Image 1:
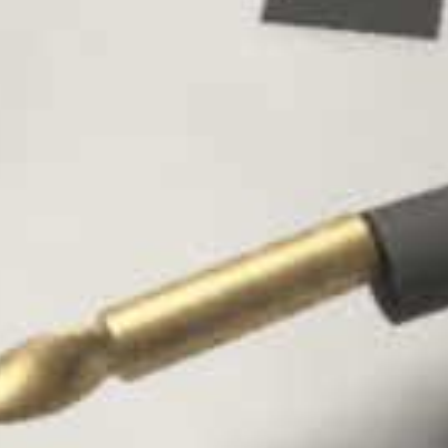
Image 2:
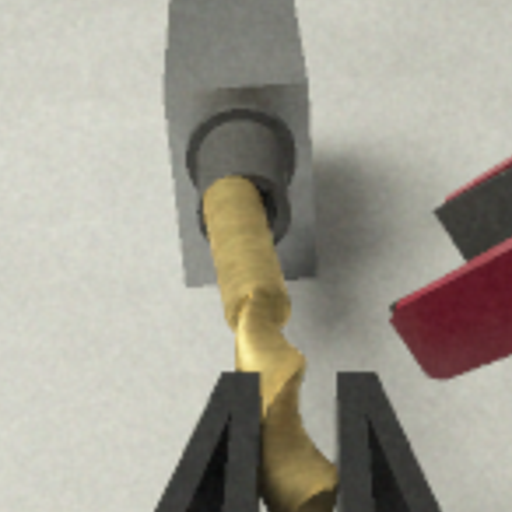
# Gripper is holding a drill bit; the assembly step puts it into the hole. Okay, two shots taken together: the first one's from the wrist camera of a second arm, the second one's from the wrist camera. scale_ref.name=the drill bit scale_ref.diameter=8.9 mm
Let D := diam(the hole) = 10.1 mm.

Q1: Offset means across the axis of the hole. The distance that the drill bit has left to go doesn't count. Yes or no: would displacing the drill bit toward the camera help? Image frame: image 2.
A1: No
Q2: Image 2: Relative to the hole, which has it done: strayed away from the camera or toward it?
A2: toward
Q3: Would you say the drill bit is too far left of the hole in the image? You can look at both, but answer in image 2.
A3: Yes
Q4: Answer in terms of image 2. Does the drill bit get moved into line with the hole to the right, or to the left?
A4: right
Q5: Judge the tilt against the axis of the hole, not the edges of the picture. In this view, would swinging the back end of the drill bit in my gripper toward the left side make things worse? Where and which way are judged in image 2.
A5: No
